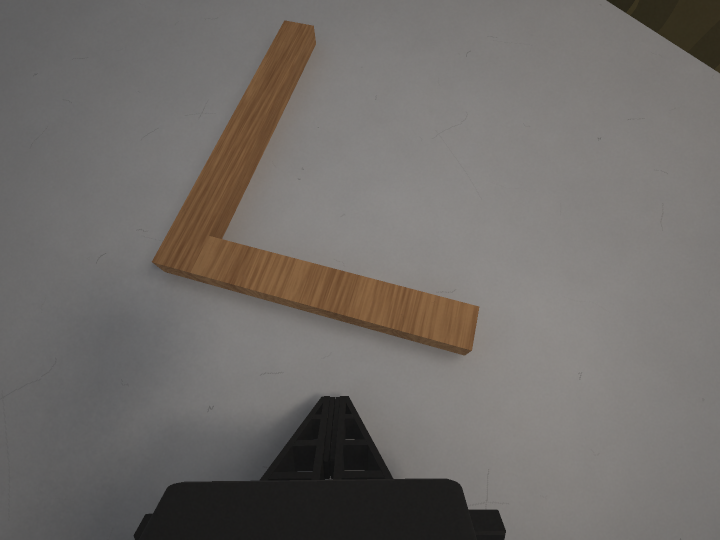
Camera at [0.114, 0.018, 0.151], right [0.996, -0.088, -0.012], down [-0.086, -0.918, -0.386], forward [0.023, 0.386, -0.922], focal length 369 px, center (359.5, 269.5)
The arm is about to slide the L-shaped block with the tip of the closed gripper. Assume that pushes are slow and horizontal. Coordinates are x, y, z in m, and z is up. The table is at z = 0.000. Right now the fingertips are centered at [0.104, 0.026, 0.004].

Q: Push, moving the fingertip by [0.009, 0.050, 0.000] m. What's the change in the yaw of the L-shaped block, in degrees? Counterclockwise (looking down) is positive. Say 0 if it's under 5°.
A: 8

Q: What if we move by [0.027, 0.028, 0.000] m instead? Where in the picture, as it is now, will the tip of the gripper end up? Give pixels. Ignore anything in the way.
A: [397, 326]
